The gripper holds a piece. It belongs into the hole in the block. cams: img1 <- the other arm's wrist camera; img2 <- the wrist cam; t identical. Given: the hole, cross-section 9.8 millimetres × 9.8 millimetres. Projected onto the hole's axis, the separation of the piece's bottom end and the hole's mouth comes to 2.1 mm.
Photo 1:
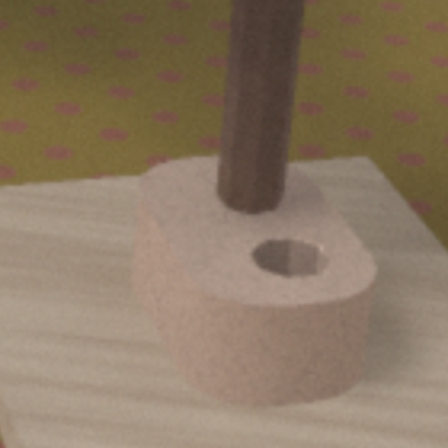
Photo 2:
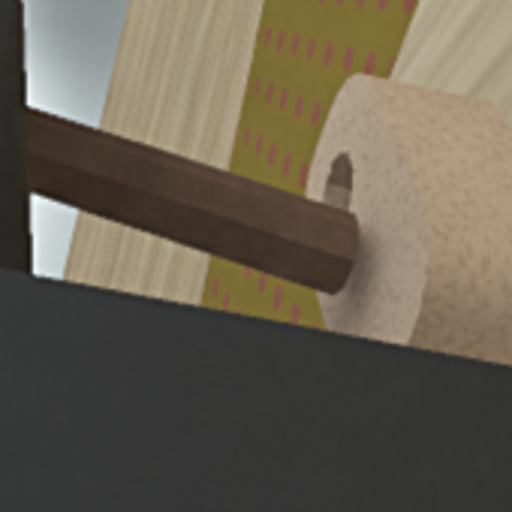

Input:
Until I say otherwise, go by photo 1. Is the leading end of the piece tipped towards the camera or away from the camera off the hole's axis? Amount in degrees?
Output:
7° away
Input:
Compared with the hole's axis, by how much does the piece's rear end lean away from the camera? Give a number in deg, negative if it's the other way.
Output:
-7
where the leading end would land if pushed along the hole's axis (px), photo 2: (363, 258)
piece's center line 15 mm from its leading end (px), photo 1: (258, 101)
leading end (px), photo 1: (249, 195)
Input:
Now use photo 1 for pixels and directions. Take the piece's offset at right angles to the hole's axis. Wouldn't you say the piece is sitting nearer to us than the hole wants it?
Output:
No
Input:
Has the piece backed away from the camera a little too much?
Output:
Yes
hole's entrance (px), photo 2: (336, 193)
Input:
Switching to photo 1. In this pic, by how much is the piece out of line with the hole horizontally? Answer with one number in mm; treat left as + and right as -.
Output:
+6.2 mm
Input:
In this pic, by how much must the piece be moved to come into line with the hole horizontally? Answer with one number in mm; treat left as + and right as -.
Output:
-6.2 mm
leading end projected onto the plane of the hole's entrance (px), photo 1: (248, 208)
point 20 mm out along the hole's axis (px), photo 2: (173, 157)
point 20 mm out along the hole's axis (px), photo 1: (305, 118)
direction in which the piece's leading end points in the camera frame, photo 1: [-0.06, 0.81, 0.58]
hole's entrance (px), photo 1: (290, 256)
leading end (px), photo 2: (344, 254)
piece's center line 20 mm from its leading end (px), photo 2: (167, 195)
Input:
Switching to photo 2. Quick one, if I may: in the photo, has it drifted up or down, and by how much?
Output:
Down, 6.5 mm
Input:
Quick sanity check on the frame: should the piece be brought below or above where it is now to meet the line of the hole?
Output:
Above
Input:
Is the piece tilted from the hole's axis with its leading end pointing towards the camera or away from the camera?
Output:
towards
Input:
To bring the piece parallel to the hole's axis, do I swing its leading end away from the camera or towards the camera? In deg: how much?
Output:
4° away
